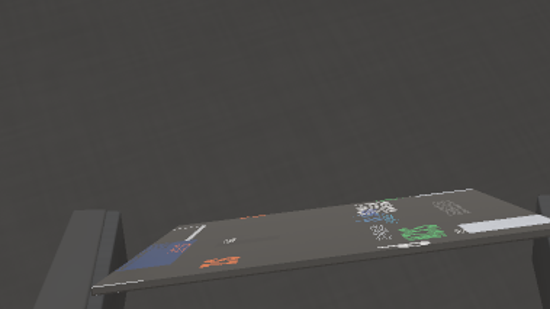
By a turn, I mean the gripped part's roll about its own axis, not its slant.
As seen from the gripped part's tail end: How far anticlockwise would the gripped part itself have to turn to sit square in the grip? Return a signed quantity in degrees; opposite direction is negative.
-4.9

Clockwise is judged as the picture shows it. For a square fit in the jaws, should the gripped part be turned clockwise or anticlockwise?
clockwise

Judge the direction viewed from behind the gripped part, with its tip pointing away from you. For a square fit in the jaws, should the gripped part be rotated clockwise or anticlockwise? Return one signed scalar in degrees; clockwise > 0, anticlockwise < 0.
4.9

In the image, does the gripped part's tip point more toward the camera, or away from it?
away

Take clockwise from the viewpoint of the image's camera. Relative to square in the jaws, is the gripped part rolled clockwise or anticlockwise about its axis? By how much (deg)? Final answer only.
anticlockwise, 4.9°
